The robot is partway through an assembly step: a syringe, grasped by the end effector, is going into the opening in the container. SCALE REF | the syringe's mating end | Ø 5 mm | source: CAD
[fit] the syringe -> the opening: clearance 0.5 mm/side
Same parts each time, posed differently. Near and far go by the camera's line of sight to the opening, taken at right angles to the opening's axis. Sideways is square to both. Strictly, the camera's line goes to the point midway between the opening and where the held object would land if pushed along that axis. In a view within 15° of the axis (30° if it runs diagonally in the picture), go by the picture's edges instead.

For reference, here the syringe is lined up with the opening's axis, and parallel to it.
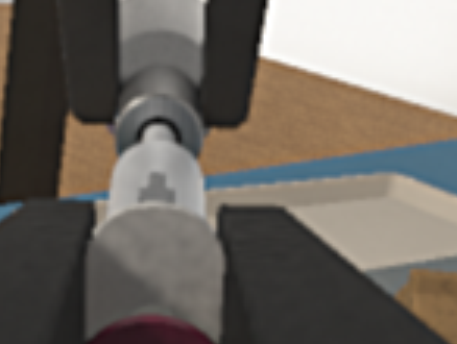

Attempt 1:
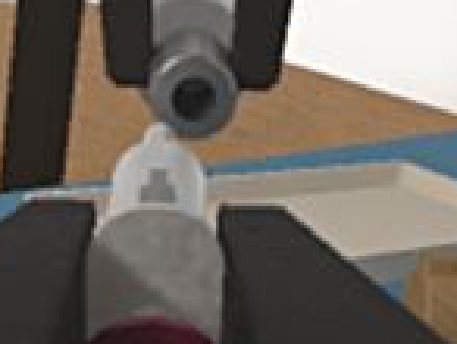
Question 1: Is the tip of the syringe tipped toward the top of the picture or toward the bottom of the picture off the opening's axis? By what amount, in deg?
0°
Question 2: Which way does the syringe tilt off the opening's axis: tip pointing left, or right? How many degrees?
0°
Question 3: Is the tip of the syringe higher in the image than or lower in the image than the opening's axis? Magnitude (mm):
lower, 3.5 mm
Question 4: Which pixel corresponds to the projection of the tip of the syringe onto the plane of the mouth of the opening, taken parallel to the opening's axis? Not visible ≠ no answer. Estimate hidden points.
(160, 125)

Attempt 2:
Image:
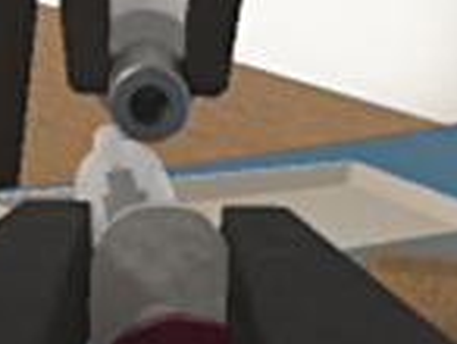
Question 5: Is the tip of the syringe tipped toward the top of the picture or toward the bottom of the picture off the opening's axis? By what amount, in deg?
0°
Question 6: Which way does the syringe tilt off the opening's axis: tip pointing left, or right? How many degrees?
left, 4°
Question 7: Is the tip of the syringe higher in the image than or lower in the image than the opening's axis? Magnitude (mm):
higher, 0.1 mm
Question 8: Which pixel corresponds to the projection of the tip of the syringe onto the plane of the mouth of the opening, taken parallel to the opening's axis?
(110, 105)

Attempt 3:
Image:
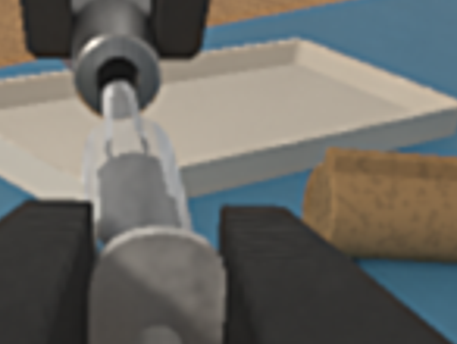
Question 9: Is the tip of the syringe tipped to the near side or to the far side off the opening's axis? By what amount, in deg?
0°
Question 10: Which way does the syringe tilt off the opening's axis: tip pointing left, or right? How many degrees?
0°
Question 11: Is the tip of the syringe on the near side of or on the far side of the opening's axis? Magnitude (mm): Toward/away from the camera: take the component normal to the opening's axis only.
far side, 0.3 mm
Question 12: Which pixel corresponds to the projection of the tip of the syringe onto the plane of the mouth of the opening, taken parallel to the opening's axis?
(116, 81)

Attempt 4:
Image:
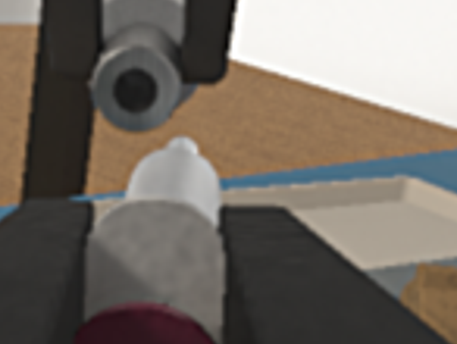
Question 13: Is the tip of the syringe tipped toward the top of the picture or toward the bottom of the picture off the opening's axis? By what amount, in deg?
down, 1°
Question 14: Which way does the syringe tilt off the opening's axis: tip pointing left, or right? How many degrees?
right, 1°
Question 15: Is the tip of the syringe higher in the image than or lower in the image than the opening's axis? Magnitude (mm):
lower, 6.8 mm
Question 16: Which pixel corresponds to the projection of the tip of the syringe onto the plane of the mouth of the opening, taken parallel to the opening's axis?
(182, 143)

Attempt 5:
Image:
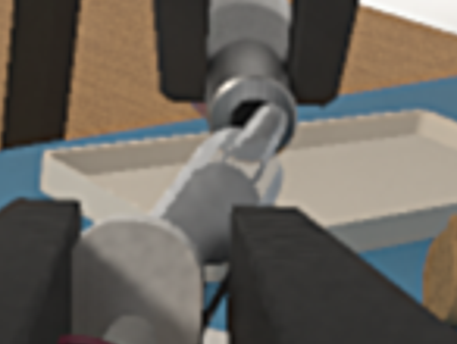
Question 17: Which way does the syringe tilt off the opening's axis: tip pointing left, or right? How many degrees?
right, 13°
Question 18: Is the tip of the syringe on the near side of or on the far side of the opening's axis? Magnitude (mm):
0.0 mm
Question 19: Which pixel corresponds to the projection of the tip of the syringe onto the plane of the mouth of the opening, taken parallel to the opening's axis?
(270, 116)

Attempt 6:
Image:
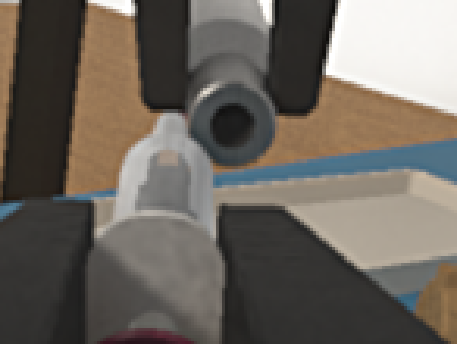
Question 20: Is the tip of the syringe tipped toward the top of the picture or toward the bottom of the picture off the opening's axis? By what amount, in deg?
up, 2°
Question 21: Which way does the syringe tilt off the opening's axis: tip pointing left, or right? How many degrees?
right, 1°
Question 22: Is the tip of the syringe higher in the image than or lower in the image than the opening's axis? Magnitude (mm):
higher, 0.3 mm
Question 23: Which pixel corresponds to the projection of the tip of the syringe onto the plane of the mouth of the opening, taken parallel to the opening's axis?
(171, 124)

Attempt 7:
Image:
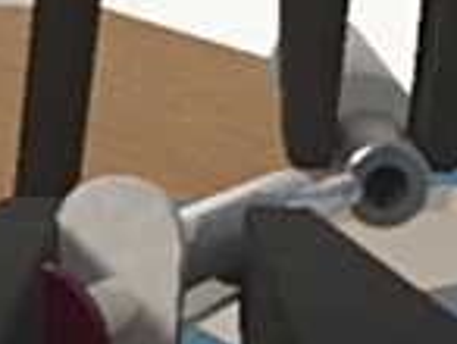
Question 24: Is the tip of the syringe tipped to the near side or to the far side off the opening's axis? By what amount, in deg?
far side, 17°
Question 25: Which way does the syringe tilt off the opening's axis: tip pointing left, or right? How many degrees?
right, 18°
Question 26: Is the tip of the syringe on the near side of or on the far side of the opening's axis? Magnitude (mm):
near side, 3.0 mm
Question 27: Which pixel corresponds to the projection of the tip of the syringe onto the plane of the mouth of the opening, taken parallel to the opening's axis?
(343, 183)
